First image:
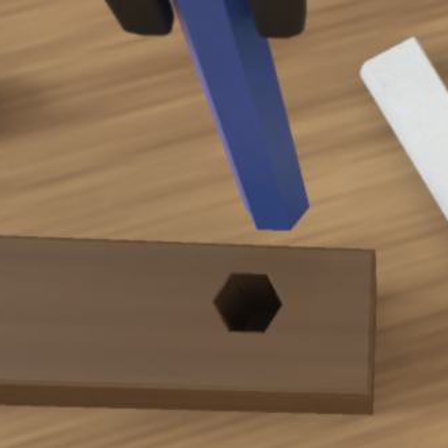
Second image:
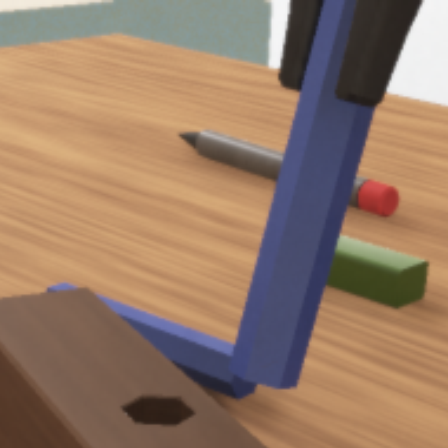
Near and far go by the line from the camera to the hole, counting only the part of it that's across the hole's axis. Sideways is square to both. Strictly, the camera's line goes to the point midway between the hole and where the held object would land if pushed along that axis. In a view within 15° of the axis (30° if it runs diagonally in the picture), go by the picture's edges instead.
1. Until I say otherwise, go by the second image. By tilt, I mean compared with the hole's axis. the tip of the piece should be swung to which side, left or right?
right
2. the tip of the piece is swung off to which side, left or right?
left
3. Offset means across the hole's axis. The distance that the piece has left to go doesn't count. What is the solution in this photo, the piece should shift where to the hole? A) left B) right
A
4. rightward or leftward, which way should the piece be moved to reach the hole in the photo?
leftward
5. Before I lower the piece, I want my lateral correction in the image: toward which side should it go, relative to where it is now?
The left.
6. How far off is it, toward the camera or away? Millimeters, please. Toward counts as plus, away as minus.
-3 mm
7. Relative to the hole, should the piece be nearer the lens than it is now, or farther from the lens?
Nearer
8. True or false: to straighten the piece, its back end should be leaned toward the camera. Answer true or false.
true
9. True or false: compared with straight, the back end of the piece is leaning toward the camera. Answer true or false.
false
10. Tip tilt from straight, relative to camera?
11.8° toward the camera.
